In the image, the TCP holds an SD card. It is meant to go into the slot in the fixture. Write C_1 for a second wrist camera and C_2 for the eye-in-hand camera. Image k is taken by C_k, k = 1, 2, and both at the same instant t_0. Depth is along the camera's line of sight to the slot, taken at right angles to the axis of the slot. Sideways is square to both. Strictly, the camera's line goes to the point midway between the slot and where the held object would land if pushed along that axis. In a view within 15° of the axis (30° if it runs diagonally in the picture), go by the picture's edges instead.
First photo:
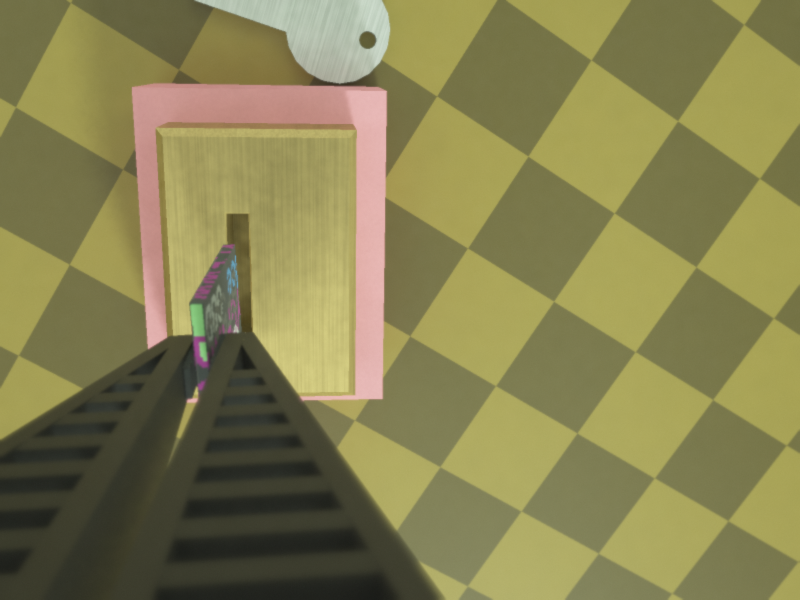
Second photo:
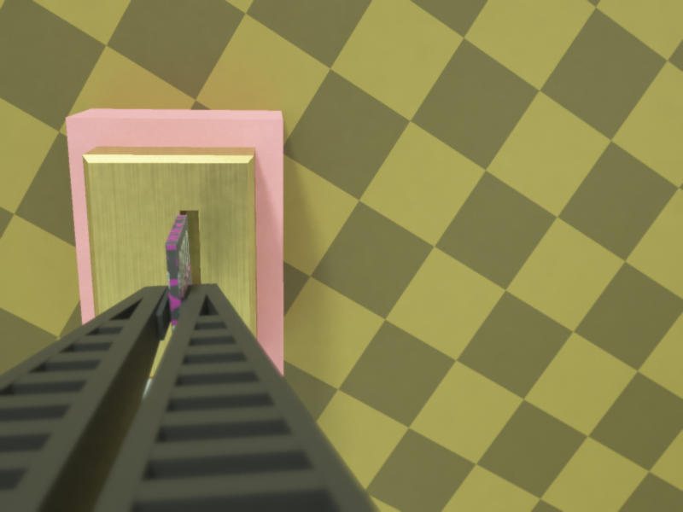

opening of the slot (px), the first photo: (239, 279)
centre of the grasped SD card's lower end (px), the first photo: (234, 306)
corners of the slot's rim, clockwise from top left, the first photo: (226, 213), (248, 213), (252, 342), (230, 342)
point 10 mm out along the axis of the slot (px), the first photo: (234, 292)
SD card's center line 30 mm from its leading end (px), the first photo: (205, 372)
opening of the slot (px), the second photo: (190, 265)
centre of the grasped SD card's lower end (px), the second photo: (186, 269)
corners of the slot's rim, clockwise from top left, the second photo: (179, 211), (198, 211), (202, 318), (183, 318)
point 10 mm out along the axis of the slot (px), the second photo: (186, 278)
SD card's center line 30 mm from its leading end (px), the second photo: (176, 307)
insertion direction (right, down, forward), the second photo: [-0.09, -0.27, 0.96]
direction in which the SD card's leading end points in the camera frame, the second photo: [-0.15, -0.20, 0.97]
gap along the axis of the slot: 10.6 mm
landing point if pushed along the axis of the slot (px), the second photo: (191, 255)
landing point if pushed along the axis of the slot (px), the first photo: (239, 291)
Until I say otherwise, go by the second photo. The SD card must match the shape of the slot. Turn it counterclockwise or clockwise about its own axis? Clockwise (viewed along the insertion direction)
clockwise
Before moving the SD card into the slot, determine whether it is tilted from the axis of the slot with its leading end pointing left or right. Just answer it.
left
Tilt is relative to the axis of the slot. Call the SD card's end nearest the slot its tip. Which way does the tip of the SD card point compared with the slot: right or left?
Left
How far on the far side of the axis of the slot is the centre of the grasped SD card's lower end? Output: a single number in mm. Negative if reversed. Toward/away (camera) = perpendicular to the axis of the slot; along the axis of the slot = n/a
-2.3
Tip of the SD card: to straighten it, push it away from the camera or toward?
Toward
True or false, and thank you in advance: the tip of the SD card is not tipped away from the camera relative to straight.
False
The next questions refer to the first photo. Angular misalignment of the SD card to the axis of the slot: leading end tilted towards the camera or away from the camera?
towards
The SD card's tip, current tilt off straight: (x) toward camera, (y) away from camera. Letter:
x
